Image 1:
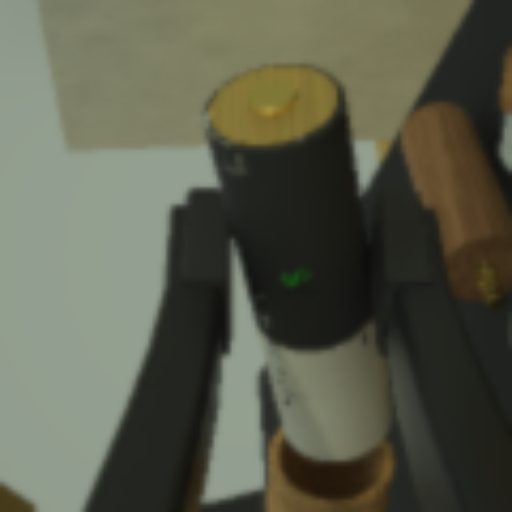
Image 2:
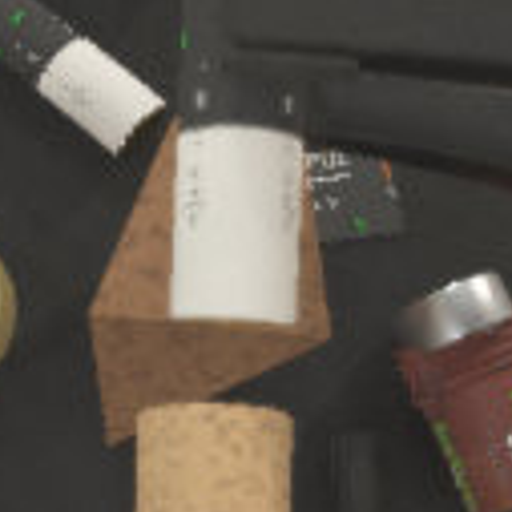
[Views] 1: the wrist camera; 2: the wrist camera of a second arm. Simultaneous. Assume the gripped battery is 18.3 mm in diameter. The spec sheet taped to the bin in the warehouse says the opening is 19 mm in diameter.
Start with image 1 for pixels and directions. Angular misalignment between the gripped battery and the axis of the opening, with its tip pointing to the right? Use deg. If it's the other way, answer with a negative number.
10.5
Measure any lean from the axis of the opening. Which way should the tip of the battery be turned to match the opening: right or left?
Left
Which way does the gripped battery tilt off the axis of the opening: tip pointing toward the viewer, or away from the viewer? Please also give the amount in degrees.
2.7° away
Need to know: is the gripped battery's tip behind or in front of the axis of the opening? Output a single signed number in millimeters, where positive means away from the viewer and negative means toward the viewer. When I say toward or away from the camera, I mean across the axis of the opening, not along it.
-2.4
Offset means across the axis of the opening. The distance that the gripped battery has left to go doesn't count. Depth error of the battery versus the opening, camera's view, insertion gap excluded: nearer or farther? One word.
nearer
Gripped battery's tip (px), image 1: [337, 417]
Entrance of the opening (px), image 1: [331, 457]
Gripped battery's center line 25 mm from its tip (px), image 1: [317, 317]
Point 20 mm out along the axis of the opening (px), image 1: [339, 383]
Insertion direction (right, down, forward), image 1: [-0.01, 0.74, 0.68]
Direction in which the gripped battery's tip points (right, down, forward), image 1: [0.18, 0.71, 0.68]
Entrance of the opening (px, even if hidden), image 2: [214, 415]
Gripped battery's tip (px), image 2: [232, 322]
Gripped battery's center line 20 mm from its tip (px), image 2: [238, 190]
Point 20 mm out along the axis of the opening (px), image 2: [216, 283]
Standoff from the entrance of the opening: 14.0 mm
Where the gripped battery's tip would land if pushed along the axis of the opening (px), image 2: [231, 416]
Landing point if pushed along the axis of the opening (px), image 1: [332, 468]
